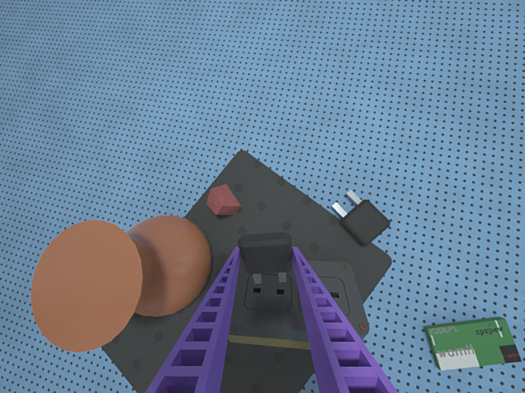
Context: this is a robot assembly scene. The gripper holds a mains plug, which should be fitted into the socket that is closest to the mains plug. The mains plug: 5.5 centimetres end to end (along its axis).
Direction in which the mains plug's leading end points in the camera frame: [0.11, 0.83, 0.54]
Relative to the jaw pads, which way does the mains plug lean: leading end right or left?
Right
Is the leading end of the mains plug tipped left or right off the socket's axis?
Right
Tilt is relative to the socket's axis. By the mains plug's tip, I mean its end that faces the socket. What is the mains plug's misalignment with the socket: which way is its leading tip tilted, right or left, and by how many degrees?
Right, 2 degrees
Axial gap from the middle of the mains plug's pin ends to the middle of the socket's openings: 15.4 mm
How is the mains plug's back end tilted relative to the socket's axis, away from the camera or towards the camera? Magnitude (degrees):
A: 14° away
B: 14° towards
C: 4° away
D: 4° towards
C
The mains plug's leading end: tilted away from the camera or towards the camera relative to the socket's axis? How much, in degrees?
Towards, 4°
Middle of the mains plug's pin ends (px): (270, 281)
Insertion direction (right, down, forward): [0.08, 0.80, 0.60]
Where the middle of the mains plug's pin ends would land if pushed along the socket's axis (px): (271, 289)
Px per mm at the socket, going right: 1.1
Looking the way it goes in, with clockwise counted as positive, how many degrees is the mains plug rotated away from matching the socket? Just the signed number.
-6
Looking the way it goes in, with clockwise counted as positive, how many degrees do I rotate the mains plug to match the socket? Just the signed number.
+6
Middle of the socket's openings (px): (268, 291)
